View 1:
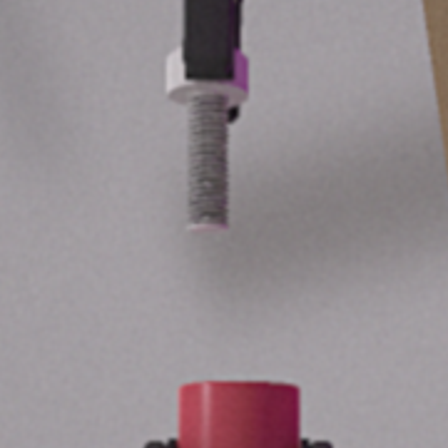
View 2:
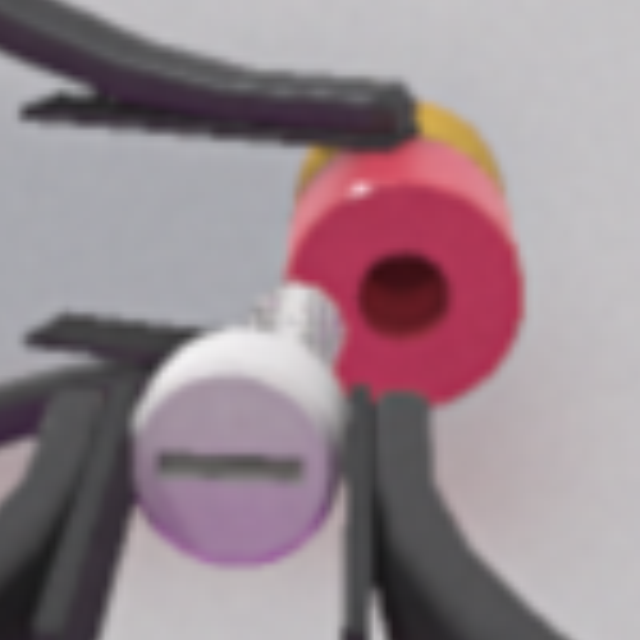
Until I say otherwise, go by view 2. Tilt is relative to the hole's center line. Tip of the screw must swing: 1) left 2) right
1

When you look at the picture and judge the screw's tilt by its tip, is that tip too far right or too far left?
The tip is too far right.

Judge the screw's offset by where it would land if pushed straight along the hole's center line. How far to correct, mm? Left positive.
-9.5 mm

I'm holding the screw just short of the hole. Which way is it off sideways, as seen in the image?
Left.

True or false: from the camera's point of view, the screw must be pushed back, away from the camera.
True
